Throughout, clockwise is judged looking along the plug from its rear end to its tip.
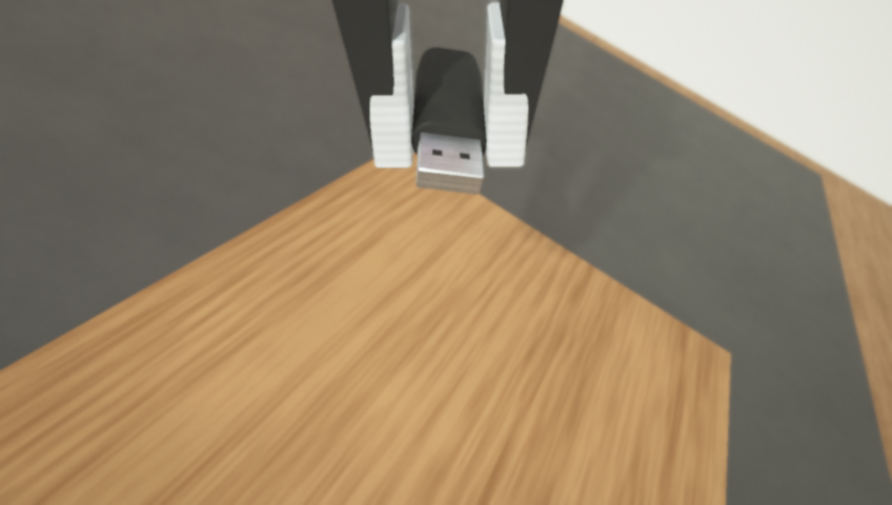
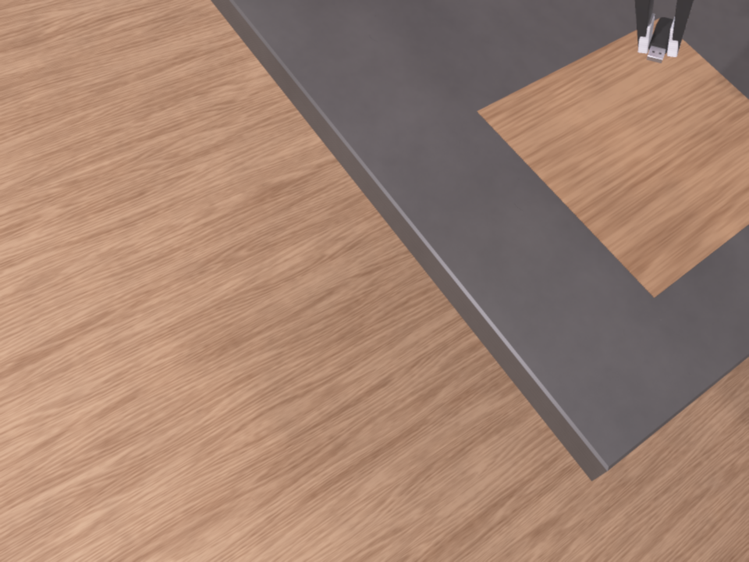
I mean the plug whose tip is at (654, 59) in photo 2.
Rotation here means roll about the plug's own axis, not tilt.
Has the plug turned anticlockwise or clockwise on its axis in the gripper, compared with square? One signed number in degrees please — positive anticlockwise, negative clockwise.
9
